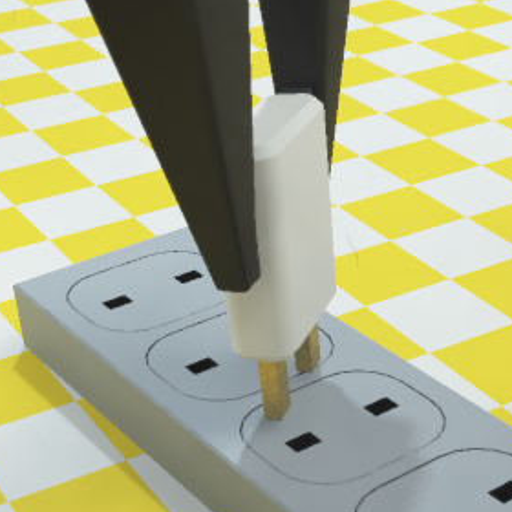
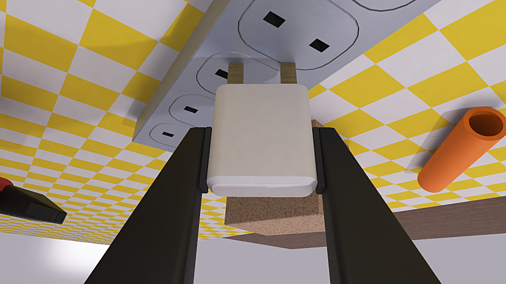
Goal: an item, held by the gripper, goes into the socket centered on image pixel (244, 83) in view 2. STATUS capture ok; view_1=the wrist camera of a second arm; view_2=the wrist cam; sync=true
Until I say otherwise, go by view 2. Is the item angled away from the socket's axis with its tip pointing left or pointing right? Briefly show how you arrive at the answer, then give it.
Tip at (261, 65)
50 mm back along its center line: (261, 169)
If it were straight, that would be at (255, 175)
The difference has a component of 4.9 px right
At about 2.84 px/mm, that's 4.9 / 2.84 = 1.7 mm
Its back end leans asin(1.7 / 50) = 2° that way, so its tip points left
Final answer: Left

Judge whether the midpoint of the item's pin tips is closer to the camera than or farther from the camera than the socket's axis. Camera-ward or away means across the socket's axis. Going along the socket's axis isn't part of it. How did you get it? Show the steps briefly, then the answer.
View 2: tip at (261, 65), socket at (244, 83)
View 1: tip at (293, 389), socket at (342, 423)
Let g be the gap along the axis, d the offset away from view 2's camera, and s the offset to the right in view 2
s ≈ 7.4 mm
In view 2 it looks -8.1 mm out along the axis: 0.81 g + 0.59 d - 0.02 s = -8.1
In view 1 it looks -11.4 mm across the axis (right is positive): 0.94 d + 0.33 s = -11.4
Solving: g = 0.9 mm, d = -14.7 mm
Final answer: Closer

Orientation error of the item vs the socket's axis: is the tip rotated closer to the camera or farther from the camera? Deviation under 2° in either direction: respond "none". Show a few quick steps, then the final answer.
If it were straight, the item would be seen about 50° from end-on
It's seen about 44° from end-on
Its back end leans 50 - 44 = 6° closer to the camera, so its tip points farther from the camera
Final answer: Farther

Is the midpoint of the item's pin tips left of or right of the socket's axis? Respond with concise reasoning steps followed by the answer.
Tip at (261, 65), socket at (244, 83)
Gap along the axis ≈ 0.9 mm
Pushed straight in, it lands at (262, 64)
Its miss has a component of 16.4 px right
Scale that way ≈ 2.21 px/mm
Offset = 16.4 / 2.21 = 7.4 mm
Final answer: Right

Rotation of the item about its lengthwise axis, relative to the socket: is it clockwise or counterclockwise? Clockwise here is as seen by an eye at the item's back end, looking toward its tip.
Counterclockwise

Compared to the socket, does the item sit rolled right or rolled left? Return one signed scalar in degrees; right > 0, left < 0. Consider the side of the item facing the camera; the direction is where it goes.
-34

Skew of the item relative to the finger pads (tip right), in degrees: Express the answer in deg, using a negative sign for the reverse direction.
0
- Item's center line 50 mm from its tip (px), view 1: (270, 162)
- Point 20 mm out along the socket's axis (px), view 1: (346, 342)
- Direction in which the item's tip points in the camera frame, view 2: [0.02, -0.85, 0.53]
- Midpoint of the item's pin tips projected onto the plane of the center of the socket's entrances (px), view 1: (293, 392)
